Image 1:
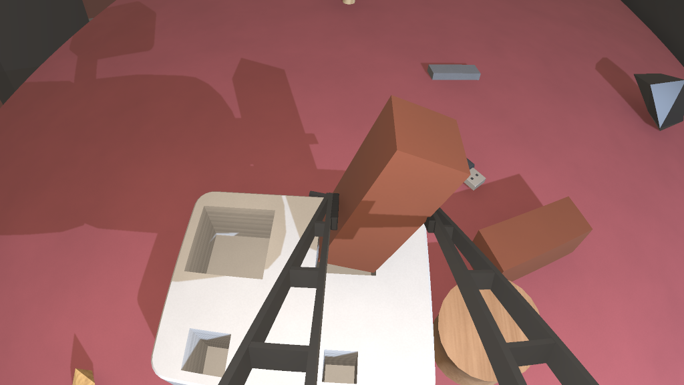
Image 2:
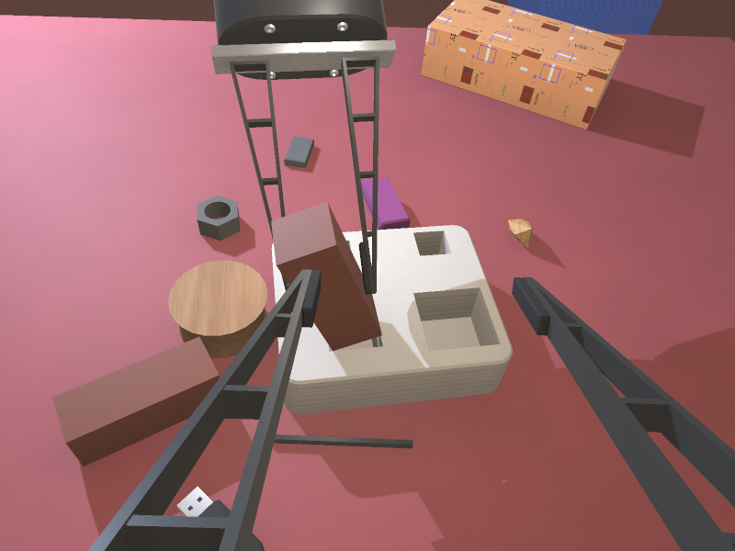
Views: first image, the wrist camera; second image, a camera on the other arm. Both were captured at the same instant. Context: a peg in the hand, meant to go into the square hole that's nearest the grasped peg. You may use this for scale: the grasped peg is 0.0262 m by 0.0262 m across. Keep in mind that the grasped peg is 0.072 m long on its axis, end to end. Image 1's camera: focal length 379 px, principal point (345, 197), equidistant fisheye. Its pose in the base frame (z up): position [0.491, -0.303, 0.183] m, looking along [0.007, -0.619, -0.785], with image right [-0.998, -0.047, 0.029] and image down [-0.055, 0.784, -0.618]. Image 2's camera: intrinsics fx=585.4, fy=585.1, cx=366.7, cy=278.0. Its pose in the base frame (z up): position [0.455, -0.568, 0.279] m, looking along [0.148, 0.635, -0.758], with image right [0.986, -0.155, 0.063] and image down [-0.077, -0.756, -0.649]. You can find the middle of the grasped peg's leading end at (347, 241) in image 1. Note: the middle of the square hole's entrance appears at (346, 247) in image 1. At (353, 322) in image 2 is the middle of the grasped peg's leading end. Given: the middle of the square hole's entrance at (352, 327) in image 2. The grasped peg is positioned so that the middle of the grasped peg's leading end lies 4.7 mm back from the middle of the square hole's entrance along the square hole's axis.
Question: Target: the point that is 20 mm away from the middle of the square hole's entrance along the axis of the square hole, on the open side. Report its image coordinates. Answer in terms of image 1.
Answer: (348, 223)
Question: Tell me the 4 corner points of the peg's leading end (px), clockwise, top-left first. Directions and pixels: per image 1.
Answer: (321, 211), (372, 224), (373, 272), (317, 261)
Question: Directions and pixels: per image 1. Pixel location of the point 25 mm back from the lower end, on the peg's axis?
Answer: (370, 212)
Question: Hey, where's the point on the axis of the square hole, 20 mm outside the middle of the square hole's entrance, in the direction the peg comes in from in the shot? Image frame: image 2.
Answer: (354, 303)
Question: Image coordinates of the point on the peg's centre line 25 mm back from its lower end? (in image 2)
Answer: (337, 295)
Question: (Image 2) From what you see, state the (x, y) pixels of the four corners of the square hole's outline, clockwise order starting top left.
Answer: (323, 308), (374, 304), (382, 346), (329, 351)
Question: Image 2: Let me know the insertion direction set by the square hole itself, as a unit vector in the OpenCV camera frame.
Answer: [-0.06, 0.65, 0.76]
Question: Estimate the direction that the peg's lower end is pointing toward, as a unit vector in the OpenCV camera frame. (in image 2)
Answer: [0.28, 0.58, 0.77]
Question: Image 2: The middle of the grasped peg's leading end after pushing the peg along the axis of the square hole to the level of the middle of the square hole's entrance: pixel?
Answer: (352, 327)
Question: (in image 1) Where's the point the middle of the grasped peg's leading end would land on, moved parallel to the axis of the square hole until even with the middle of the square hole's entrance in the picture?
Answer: (346, 247)
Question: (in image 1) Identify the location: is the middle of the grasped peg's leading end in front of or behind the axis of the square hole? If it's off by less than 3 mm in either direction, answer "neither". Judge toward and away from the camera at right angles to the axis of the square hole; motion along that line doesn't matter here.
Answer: neither
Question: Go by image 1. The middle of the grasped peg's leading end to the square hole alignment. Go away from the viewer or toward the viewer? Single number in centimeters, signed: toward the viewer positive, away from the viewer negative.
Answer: 0.04
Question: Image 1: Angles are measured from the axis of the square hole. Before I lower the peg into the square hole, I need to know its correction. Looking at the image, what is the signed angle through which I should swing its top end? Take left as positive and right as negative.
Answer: 20°
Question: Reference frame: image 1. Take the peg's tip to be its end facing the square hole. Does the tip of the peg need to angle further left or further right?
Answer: Further right
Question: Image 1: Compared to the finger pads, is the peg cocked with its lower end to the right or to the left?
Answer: left
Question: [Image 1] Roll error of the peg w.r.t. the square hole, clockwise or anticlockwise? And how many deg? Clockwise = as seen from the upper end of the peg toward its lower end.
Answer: 2 degrees anticlockwise
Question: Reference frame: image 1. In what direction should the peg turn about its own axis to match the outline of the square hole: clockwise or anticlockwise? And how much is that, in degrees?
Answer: 2 degrees clockwise
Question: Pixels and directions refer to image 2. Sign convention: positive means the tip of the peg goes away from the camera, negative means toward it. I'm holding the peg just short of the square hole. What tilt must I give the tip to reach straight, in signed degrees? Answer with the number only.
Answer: -4
